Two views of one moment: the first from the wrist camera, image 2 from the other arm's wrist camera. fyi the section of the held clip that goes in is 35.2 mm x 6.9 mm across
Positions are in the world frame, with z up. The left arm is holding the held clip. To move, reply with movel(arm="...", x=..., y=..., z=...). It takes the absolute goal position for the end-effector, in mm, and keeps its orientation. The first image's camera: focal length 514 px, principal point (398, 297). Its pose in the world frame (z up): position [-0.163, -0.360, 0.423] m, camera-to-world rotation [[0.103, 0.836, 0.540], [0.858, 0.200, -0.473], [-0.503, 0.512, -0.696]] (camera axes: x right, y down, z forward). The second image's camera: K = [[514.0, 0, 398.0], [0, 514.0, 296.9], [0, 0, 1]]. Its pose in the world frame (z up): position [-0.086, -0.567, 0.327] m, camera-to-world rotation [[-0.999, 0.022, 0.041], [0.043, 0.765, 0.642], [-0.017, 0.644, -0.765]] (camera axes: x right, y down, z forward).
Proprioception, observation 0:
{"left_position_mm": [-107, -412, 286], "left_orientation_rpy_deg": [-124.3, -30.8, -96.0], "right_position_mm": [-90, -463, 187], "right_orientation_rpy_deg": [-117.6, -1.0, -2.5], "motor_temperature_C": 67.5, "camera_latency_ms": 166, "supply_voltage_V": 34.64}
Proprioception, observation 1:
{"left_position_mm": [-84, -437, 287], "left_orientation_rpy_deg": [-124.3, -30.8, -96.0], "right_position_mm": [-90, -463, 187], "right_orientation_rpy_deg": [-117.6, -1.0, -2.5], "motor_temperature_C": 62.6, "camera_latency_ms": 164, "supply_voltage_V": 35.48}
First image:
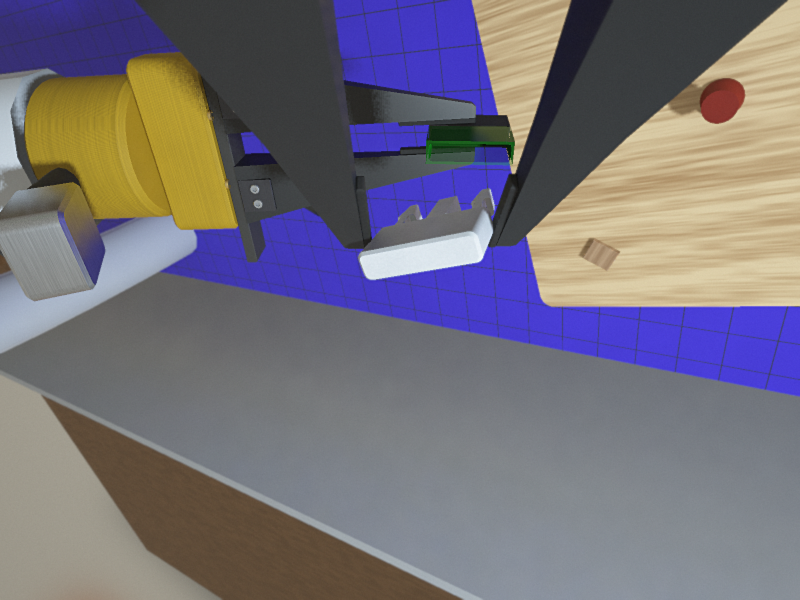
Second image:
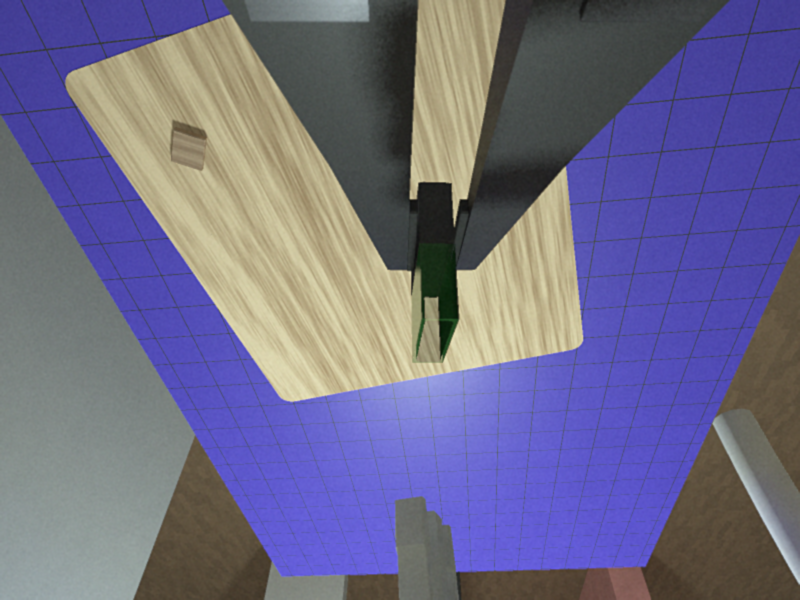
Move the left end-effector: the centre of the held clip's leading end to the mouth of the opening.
movel(arm="left", x=-88, y=-450, z=239)

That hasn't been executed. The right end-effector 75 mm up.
movel(arm="right", x=-90, y=-463, z=262)
